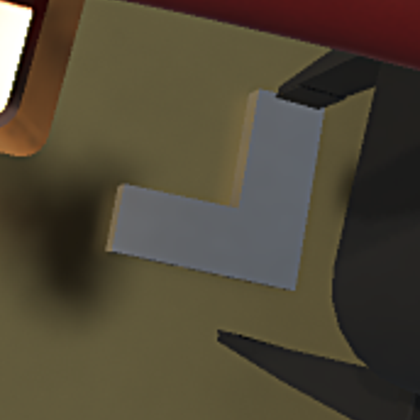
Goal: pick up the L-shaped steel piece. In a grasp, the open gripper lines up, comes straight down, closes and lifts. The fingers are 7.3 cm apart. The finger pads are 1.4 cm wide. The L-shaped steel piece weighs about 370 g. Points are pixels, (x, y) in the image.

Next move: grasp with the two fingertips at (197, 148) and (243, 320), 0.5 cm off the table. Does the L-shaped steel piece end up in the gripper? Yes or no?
Yes
